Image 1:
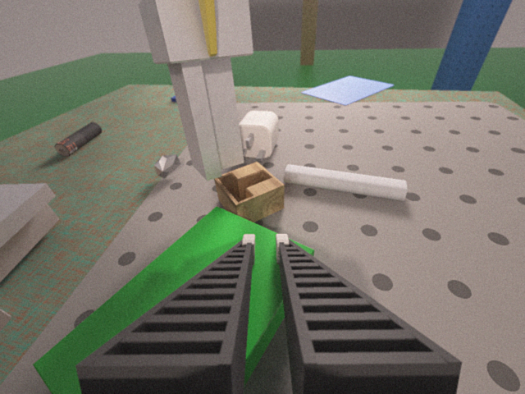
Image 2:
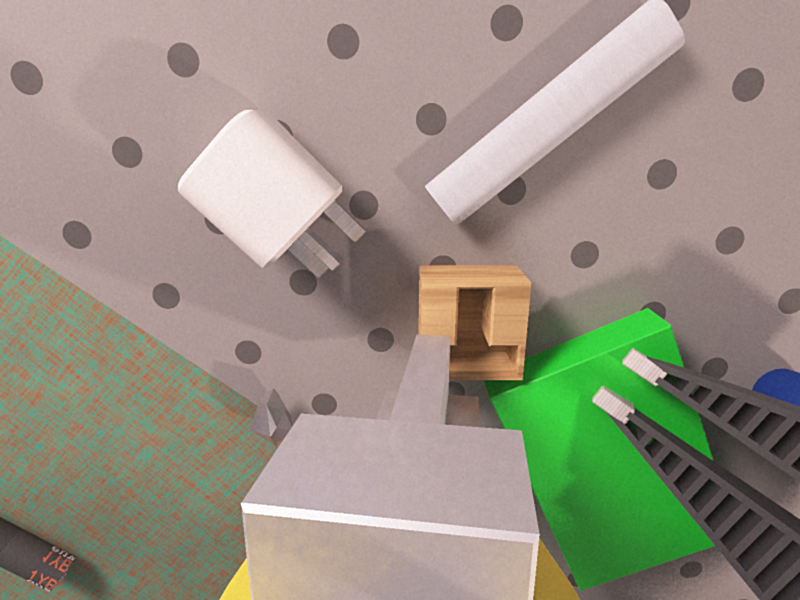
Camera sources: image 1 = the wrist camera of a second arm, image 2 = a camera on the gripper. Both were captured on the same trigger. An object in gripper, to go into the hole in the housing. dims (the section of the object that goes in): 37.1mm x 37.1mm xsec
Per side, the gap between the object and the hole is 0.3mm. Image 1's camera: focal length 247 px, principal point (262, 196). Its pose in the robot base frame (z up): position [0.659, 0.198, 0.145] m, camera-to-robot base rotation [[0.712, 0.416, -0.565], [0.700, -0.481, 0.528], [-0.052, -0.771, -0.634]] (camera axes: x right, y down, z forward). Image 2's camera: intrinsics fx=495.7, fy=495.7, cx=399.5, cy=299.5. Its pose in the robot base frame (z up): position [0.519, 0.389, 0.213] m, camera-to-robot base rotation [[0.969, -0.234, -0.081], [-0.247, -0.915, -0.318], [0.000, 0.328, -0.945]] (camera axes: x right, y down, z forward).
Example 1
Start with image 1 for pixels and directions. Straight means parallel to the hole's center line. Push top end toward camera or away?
toward
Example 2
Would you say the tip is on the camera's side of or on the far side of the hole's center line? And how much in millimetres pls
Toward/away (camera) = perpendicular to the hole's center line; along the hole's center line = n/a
11 mm to the far side
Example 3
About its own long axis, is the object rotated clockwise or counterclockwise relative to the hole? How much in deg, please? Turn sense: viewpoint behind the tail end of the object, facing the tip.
0°
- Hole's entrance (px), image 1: (247, 181)
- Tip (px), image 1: (220, 166)
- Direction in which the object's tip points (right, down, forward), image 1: [0.08, 0.85, 0.51]
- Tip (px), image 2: (432, 378)
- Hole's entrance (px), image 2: (473, 333)
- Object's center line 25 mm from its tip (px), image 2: (426, 409)
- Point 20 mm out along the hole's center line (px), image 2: (481, 354)
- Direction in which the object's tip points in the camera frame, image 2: [0.14, -0.28, 0.95]
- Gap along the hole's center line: 11 mm
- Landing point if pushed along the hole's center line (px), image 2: (430, 366)
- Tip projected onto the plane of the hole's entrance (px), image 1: (222, 177)
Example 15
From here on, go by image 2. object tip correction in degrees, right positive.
-7
